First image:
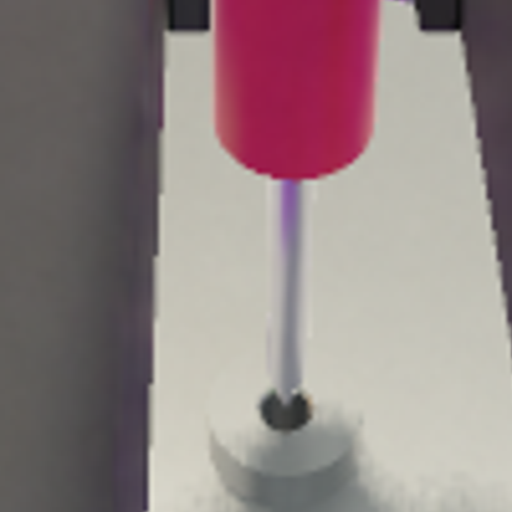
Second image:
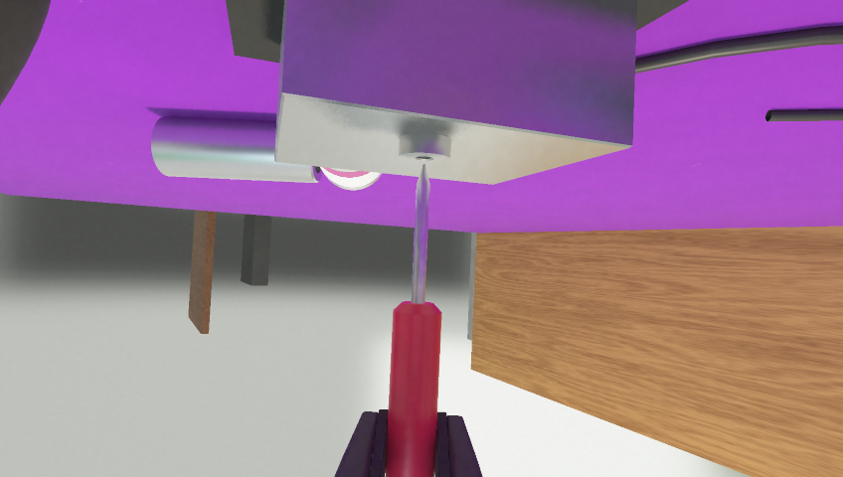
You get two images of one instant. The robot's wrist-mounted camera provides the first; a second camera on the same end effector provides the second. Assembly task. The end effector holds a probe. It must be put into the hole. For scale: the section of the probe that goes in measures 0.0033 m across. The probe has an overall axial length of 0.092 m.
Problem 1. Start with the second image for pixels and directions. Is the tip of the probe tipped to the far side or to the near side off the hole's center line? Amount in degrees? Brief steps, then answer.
Tip at [424, 163]
50 mm back along its center line: [414, 373]
If it were straight, that would be at [414, 373]
The difference has a component of 0.0 px to the far side
At about 1.12 px/mm, that's 0.0 / 1.12 = 0.0 mm
Its back end leans asin(0.0 / 50) = 0° that way
Final answer: 0°
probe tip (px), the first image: [285, 404]
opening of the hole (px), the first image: [285, 407]
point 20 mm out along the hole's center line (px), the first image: [289, 255]
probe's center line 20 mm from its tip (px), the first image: [290, 250]
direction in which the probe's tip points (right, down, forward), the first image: [0.00, 0.77, 0.64]
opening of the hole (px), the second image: [424, 158]
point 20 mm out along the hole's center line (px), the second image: [420, 240]
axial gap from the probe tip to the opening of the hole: 1.5 mm
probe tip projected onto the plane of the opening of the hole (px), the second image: [424, 158]
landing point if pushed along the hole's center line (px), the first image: [285, 414]
